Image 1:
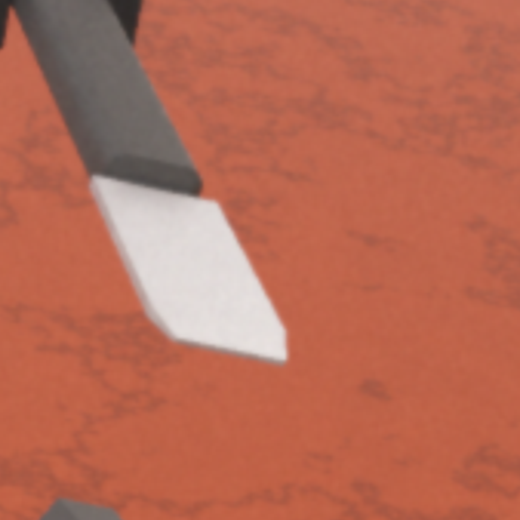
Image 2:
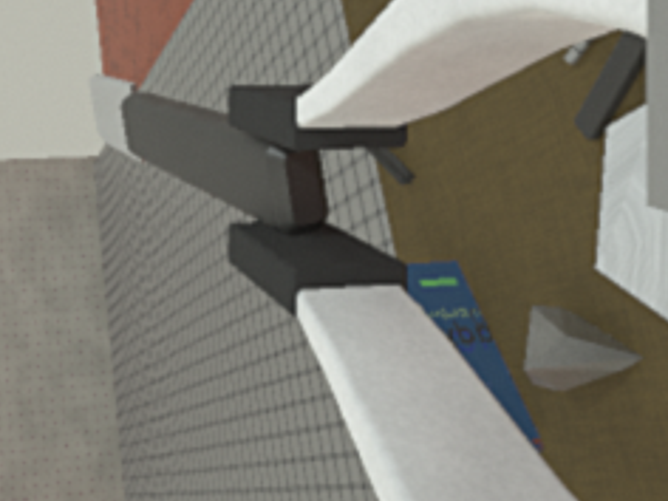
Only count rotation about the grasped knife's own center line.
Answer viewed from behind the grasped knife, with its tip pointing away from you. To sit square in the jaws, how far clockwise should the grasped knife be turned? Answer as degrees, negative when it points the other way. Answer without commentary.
10
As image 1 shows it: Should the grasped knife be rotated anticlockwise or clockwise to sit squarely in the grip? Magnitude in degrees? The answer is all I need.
10° anticlockwise
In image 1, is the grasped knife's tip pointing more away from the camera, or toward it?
toward
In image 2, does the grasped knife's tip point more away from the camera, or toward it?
away
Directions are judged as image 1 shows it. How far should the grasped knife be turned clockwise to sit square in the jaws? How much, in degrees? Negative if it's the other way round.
-10
